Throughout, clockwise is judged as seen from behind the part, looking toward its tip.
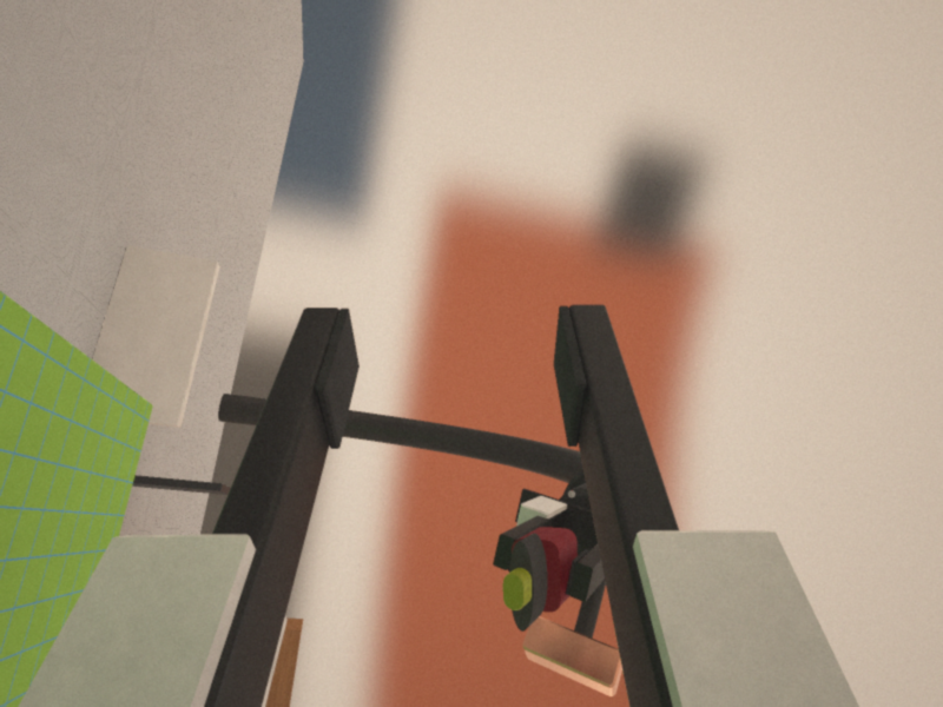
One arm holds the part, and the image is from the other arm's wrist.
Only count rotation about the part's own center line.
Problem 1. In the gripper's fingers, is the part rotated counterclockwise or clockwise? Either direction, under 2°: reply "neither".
clockwise

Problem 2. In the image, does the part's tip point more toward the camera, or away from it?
toward
